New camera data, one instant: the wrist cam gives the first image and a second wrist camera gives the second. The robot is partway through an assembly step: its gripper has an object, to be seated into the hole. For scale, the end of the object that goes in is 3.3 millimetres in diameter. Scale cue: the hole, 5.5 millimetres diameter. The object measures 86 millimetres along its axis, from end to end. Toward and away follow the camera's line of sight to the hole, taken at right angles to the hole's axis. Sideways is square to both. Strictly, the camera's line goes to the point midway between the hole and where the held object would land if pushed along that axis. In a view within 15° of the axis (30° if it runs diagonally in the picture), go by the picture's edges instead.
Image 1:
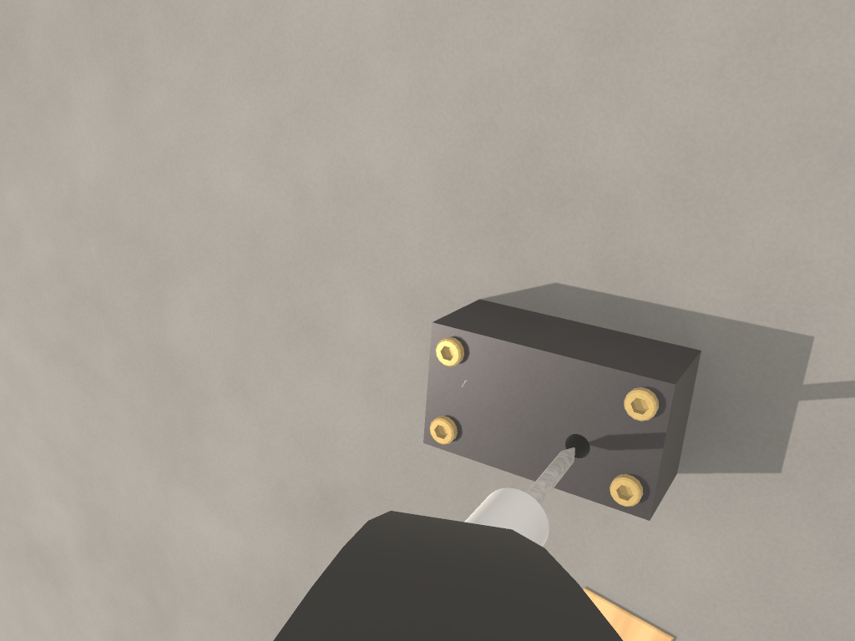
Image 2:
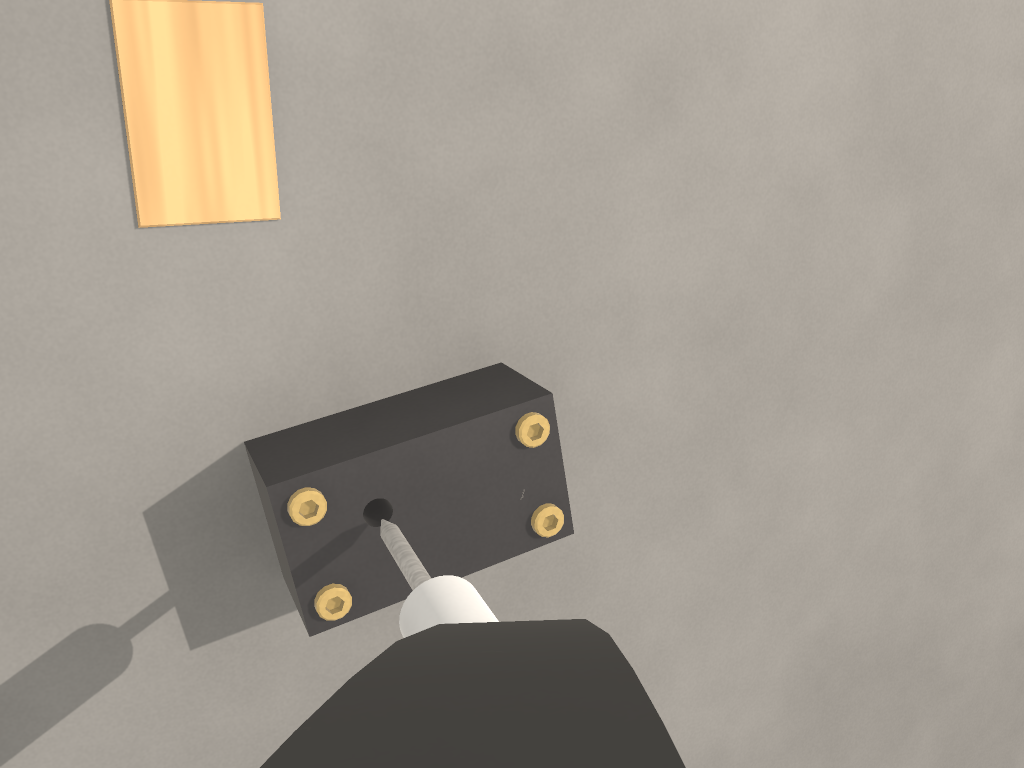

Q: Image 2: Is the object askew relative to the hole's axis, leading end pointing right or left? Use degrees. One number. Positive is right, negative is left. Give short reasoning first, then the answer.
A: Leading end at (382, 520)
30 mm back along its center line: (435, 605)
If it were straight, that would be at (442, 601)
The difference has a component of 7.0 px left
At about 6.6 px/mm, that's 7.0 / 6.6 = 1.1 mm
Its rear end leans asin(1.1 / 30) = 2° that way, so its leading end points right
Answer: 2
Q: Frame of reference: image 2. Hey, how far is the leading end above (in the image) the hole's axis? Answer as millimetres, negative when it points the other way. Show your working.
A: Leading end at (382, 520), hole at (378, 512)
Gap along the axis ≈ 2.4 mm
Pushed straight in, it lands at (378, 515)
Its miss has a component of 2.5 px down in the image
Scale that way ≈ 5.16 px/mm
Offset = 2.5 / 5.16 = 0.5 mm
Answer: -0.5
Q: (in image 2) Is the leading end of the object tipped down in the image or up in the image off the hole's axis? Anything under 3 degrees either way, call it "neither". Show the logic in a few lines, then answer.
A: Leading end at (382, 520)
30 mm back along its center line: (435, 605)
If it were straight, that would be at (442, 601)
The difference has a component of 3.0 px down in the image
At about 6.05 px/mm, that's 3.0 / 6.05 = 0.5 mm
Its rear end leans asin(0.5 / 30) = 1° that way, so its leading end points up in the image
Answer: neither
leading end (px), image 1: (574, 448)
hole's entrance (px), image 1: (577, 446)
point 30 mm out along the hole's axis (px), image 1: (518, 510)
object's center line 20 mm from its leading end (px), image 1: (540, 490)
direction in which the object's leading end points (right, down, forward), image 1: [0.48, -0.24, 0.85]
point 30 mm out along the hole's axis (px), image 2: (436, 591)
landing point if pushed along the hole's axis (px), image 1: (577, 444)
